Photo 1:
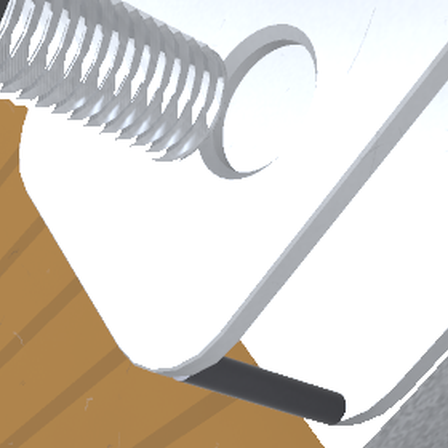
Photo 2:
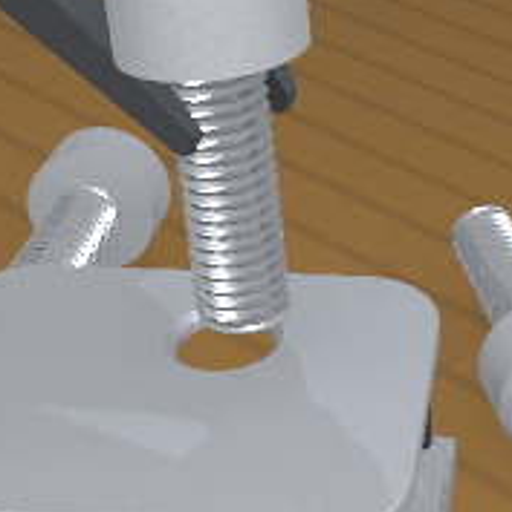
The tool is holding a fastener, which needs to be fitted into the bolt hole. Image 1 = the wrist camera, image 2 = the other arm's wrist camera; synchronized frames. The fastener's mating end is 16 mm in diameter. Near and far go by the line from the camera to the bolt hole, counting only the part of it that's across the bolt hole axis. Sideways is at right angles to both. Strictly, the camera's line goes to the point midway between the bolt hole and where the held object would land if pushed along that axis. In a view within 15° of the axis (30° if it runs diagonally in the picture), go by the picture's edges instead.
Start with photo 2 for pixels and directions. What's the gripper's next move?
Tilt the fastener's back end 4.2° toward the viewer, pivoting on its leading end. Shift the fastener 4 mm to the left and 4 mm away from the viewer. Then slide it straight in.
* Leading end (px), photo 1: [183, 106]
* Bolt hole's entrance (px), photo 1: [254, 102]
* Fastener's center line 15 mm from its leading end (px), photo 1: [98, 66]
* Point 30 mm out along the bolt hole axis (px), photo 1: [70, 15]
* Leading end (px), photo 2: [244, 312]
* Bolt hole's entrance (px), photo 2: [223, 335]
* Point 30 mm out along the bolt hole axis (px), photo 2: [205, 183]
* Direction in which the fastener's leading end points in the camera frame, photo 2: [0.10, 0.91, 0.40]
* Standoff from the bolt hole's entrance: 7 mm
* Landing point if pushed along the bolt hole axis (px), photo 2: [248, 346]
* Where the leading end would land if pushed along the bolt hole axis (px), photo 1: [222, 123]
